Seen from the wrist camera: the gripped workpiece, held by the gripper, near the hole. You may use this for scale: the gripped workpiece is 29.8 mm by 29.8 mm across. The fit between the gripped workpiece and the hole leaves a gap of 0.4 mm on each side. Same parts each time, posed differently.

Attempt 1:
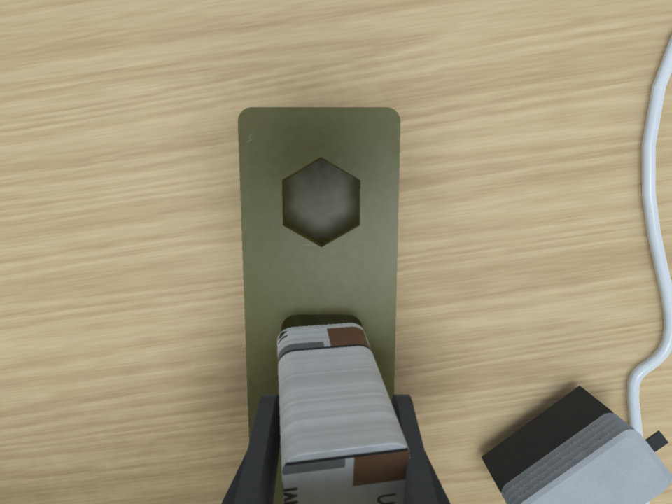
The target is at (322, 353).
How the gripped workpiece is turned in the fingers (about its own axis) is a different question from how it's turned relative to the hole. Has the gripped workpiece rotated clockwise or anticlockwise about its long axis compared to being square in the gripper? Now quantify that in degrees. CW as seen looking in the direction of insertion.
clockwise, 1 degree
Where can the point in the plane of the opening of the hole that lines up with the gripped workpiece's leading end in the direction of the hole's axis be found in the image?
(322, 348)

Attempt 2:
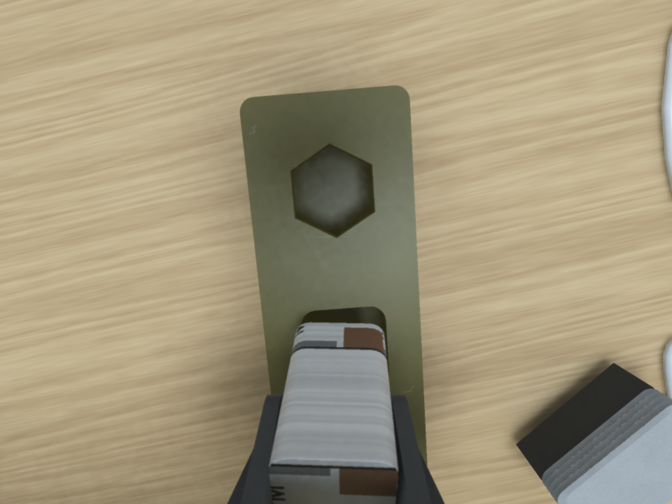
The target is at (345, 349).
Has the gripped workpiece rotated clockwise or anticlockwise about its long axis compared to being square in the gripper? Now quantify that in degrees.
0 degrees
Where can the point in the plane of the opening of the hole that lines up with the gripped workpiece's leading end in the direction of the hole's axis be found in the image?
(339, 350)

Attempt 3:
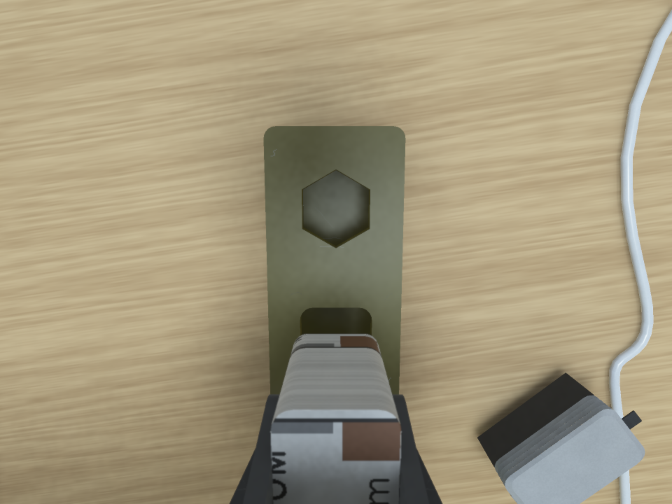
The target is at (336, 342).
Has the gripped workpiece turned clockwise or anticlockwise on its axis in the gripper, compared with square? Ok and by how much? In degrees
0 degrees
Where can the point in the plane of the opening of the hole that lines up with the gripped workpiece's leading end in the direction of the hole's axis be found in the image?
(336, 342)

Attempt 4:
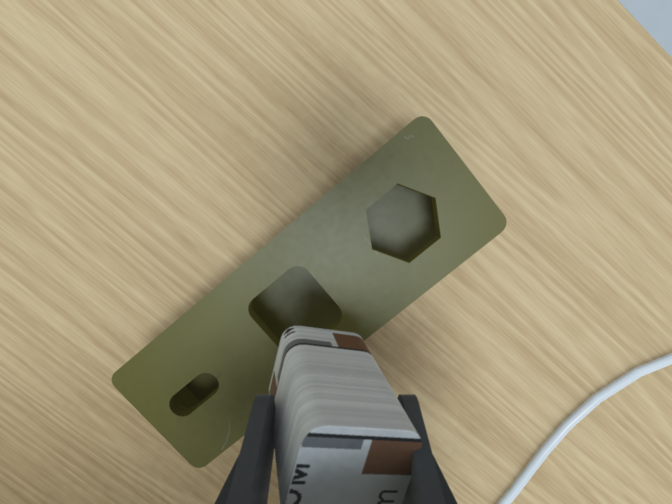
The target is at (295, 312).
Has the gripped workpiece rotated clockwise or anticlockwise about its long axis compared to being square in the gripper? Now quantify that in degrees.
clockwise, 14 degrees
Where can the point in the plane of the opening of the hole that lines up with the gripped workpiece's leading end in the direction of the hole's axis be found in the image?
(319, 340)

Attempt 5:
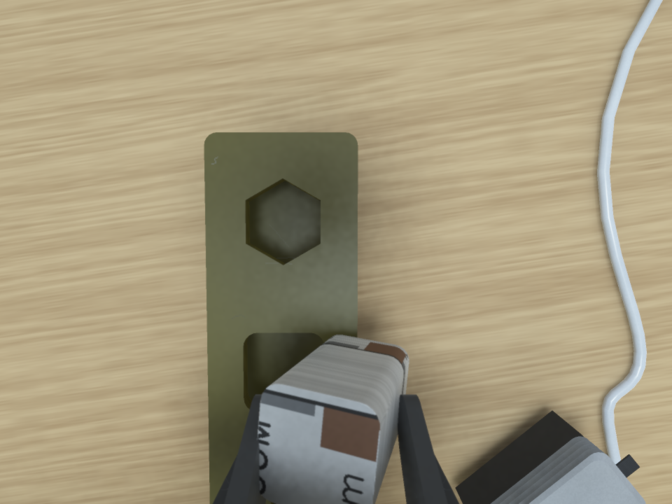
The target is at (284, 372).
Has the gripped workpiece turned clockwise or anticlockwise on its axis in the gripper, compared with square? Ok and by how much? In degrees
clockwise, 5 degrees
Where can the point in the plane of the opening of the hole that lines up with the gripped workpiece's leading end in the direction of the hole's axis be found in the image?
(361, 371)

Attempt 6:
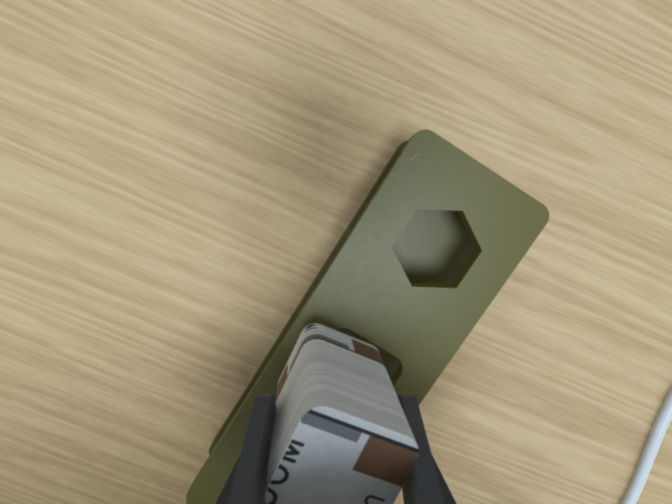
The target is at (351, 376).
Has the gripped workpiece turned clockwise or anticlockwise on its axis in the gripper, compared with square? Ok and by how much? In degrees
clockwise, 25 degrees
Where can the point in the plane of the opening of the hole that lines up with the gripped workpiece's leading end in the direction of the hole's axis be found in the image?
(329, 362)

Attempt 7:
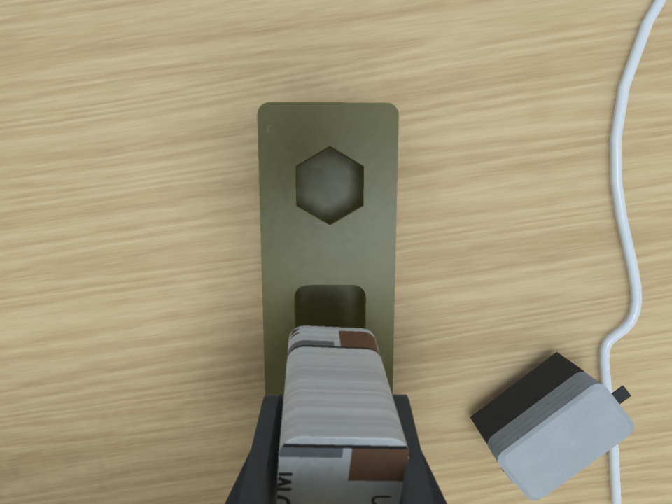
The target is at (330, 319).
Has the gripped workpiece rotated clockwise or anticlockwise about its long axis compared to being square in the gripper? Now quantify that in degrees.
clockwise, 5 degrees
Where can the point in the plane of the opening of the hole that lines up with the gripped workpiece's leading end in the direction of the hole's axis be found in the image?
(329, 332)

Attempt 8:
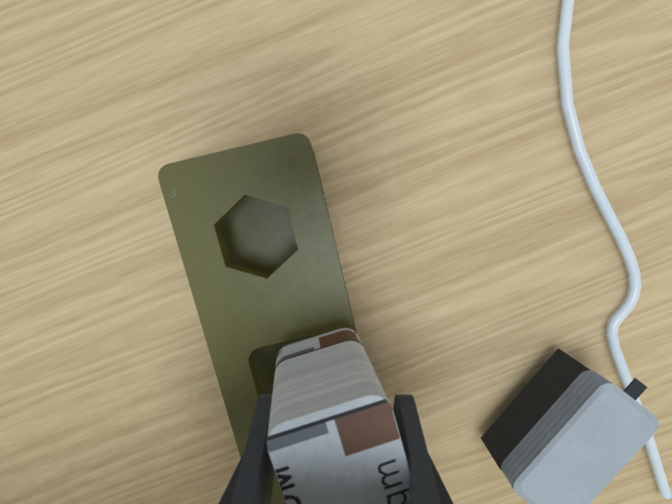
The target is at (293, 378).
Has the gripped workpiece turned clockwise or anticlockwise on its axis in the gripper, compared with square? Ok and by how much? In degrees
anticlockwise, 16 degrees
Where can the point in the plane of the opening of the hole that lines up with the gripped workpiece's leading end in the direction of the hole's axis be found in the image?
(326, 359)
